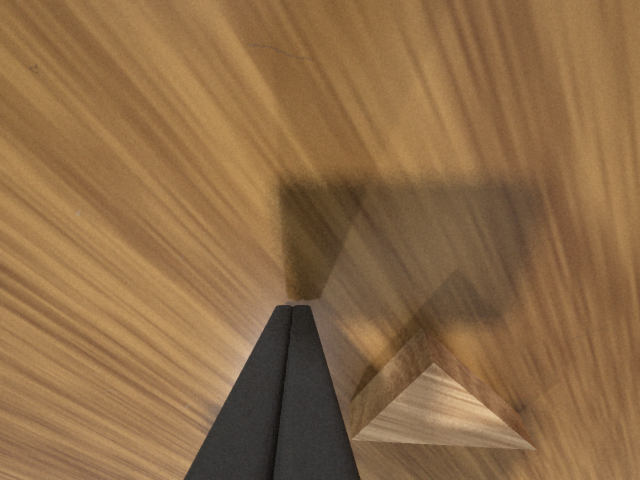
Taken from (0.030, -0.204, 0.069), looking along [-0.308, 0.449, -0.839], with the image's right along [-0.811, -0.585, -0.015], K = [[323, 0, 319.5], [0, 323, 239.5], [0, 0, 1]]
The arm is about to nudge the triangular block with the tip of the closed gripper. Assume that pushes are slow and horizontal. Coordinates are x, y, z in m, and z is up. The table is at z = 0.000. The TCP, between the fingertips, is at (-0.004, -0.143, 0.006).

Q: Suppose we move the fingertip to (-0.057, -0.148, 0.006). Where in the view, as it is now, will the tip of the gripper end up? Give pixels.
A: (440, 382)

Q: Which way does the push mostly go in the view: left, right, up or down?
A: right

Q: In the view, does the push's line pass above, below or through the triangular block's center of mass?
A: Above it

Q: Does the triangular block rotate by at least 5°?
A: Yes

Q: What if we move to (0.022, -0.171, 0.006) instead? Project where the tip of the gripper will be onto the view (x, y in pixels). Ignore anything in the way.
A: (269, 200)
